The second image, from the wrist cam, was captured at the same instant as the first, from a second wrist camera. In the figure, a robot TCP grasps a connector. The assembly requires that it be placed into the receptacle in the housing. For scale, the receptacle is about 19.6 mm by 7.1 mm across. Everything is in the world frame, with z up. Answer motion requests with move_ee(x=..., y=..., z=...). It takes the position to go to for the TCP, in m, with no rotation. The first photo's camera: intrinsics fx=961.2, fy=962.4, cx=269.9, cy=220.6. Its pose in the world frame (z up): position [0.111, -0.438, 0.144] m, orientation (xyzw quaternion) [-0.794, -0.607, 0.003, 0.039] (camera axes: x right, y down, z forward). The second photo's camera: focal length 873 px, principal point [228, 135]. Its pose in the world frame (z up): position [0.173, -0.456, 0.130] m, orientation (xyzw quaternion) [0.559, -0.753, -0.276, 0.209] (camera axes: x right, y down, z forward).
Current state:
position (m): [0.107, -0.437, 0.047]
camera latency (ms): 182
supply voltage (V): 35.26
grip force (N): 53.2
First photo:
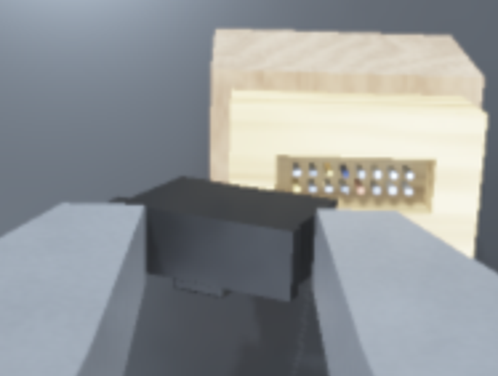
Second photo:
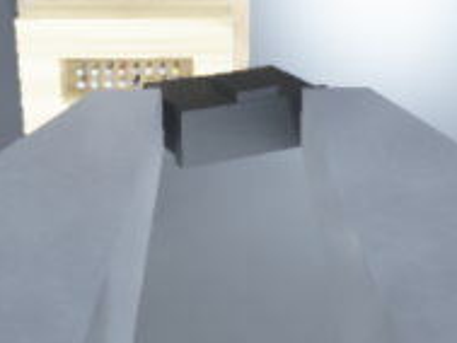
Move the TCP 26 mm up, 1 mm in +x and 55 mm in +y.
move_ee(x=0.108, y=-0.382, z=0.073)
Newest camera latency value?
182 ms
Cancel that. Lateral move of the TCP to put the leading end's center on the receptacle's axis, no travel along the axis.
move_ee(x=0.110, y=-0.425, z=0.047)
